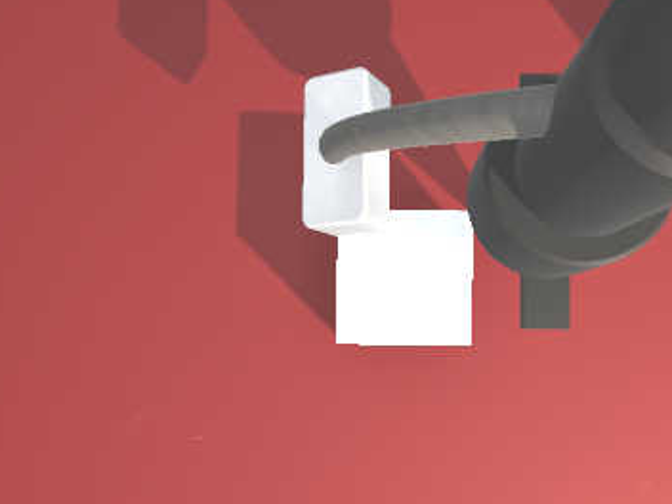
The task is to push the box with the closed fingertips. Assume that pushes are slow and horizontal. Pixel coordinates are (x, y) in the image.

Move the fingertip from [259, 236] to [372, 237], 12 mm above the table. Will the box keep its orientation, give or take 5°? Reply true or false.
false

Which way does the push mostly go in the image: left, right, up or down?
right
